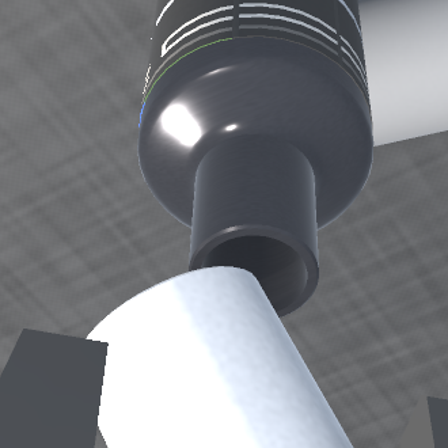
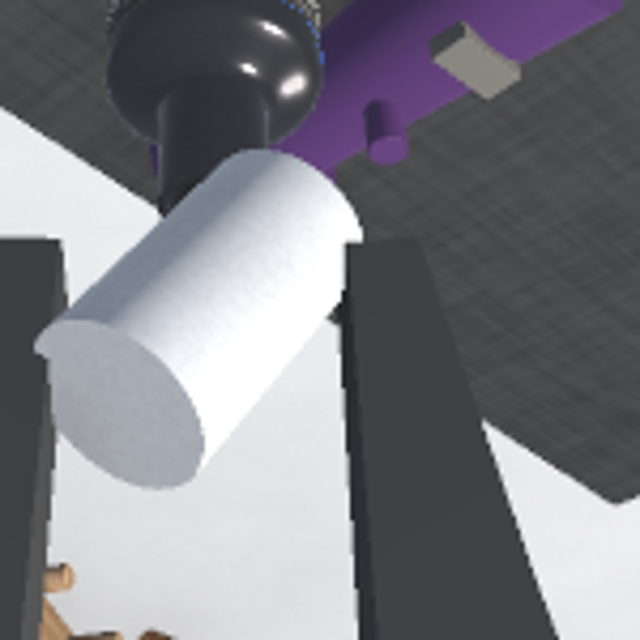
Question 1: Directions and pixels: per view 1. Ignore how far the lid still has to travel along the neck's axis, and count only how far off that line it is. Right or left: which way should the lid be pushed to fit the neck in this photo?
It should be pushed to the right.

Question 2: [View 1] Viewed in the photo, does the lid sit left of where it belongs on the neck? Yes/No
Yes

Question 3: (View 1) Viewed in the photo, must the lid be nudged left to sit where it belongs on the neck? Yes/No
No

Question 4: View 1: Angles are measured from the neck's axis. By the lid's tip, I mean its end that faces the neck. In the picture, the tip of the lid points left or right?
left

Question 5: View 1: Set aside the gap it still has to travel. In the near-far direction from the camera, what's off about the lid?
It's too far from the camera.

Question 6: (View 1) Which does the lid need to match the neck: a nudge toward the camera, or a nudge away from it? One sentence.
It needs a nudge toward the camera.

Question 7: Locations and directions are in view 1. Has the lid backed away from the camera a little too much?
Yes

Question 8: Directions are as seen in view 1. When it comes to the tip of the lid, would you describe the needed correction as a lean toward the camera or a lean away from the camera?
Away

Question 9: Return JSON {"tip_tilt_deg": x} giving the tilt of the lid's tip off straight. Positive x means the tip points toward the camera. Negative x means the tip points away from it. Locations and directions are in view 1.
{"tip_tilt_deg": 19}
